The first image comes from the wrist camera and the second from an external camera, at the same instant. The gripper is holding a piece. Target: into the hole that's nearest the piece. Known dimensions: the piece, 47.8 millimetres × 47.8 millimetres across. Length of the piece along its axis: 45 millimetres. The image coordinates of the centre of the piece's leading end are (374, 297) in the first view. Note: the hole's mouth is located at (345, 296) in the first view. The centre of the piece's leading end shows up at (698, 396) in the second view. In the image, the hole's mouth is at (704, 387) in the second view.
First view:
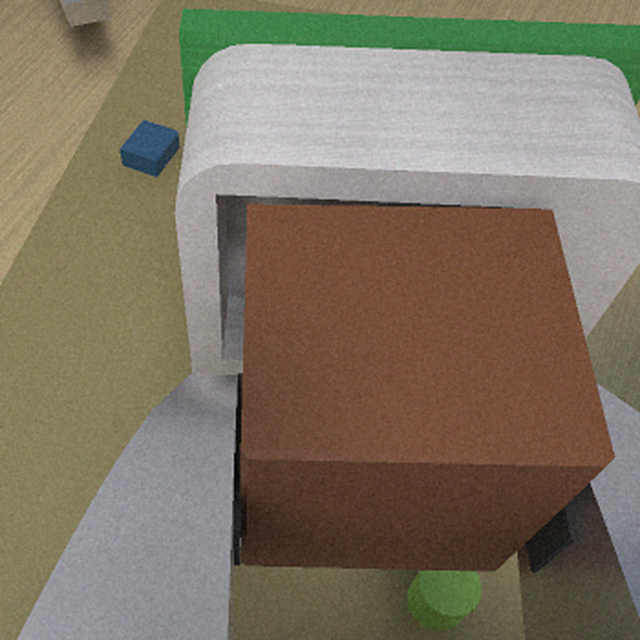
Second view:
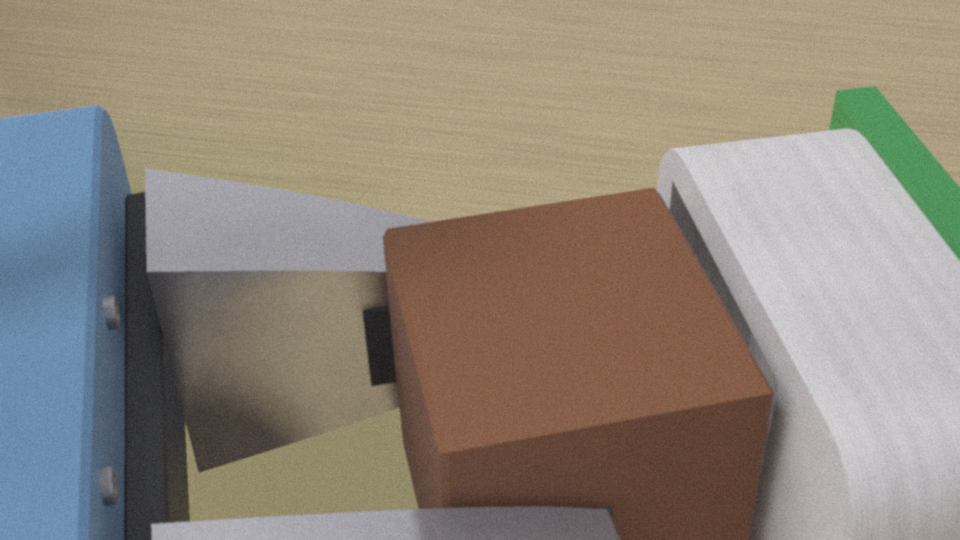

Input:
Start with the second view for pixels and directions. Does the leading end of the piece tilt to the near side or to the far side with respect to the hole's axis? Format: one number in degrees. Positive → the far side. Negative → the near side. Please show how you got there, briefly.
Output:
If it were straight, the piece would be seen about 74° from end-on
It's seen about 73° from end-on
Its tail end leans 74 - 73 = 1° to the near side, so its leading end points to the far side
Answer: 1
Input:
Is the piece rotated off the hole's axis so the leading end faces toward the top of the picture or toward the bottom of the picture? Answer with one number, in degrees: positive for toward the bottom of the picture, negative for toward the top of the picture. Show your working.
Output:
Leading end at (698, 396)
30 mm back along its center line: (513, 429)
If it were straight, that would be at (511, 422)
The difference has a component of 7.4 px toward the bottom of the picture
At about 6.55 px/mm, that's 7.4 / 6.55 = 1.1 mm
Its tail end leans asin(1.1 / 30) = 2° that way, so its leading end points toward the top of the picture
Answer: -2
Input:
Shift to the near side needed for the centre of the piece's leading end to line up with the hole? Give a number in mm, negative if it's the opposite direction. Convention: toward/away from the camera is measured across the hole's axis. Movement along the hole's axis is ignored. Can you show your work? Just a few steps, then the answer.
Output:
The second view: leading end at (698, 396), hole at (704, 387)
The first view: leading end at (374, 297), hole at (345, 296)
Let g be the gap along the axis, d the offset away from the second view's camera, and s the offset downward in the second view
s ≈ 1.2 mm
In the second view it looks 1.0 mm out along the axis: 0.96 g + 0.29 d = 1.0
In the first view it looks 5.4 mm across the axis (right is positive): -0.78 d + 0.63 s = 5.4
Solving: g = 2.8 mm, d = -6.0 mm
Answer: -6.0
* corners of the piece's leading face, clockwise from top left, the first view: (253, 204), (543, 209), (464, 366), (250, 362)
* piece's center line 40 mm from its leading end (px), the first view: (390, 496)
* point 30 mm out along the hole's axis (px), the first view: (346, 432)
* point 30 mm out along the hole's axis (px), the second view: (523, 412)
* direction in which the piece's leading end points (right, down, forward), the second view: [0.98, -0.16, 0.15]
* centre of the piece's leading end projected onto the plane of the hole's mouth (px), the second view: (716, 393)
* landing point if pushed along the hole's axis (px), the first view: (373, 285)
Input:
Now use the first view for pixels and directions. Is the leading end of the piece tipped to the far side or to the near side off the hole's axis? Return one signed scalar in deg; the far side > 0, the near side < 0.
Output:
-1
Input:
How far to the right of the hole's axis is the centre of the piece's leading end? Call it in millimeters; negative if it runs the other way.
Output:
5.5
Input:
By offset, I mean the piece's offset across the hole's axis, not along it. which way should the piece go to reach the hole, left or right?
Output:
left
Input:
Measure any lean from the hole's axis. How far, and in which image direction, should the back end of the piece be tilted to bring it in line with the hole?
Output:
2° to the left
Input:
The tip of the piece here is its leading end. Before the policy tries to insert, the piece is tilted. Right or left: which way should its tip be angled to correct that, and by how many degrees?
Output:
Right, 2 degrees
